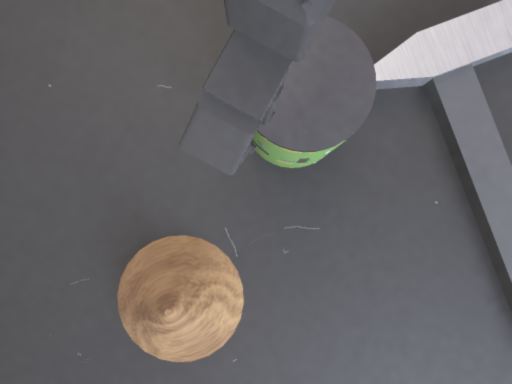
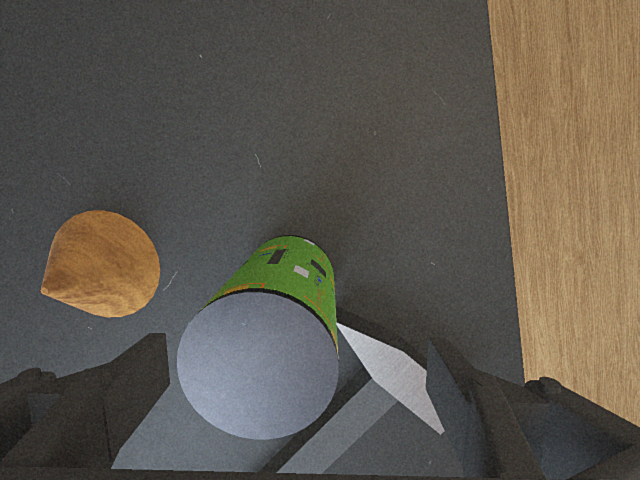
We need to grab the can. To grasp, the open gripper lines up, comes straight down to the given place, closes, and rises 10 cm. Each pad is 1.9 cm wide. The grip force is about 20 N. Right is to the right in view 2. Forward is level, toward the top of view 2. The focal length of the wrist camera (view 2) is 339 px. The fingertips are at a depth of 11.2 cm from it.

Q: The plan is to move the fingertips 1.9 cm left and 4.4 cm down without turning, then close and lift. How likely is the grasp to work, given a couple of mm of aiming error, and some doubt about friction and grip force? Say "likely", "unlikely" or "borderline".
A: likely
